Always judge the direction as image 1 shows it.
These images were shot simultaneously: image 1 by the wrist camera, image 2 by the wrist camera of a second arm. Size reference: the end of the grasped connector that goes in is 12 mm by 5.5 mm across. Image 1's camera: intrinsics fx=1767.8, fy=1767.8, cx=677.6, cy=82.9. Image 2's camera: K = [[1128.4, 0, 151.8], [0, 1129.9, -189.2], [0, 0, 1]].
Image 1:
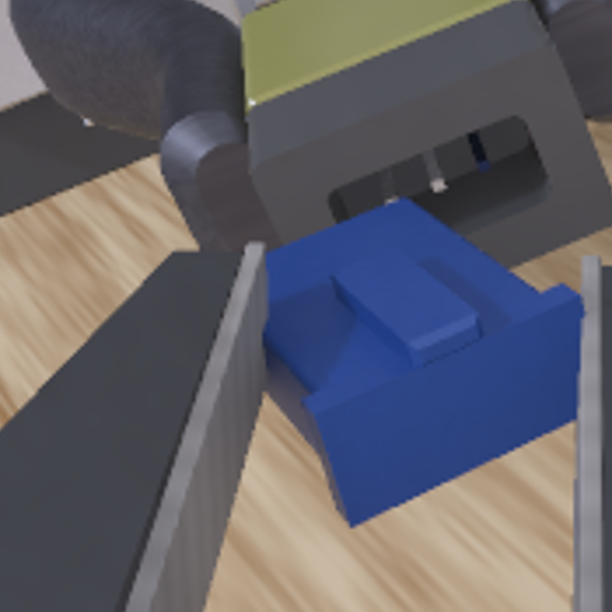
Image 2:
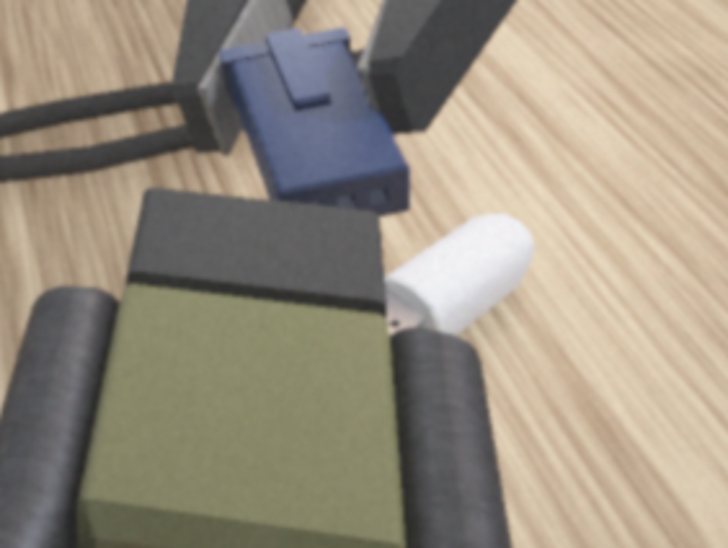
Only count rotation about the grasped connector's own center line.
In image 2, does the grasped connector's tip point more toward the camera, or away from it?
Toward

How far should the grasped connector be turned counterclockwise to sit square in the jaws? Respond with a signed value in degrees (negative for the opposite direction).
-17.7

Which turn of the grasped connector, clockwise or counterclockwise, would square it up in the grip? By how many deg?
17.7° clockwise
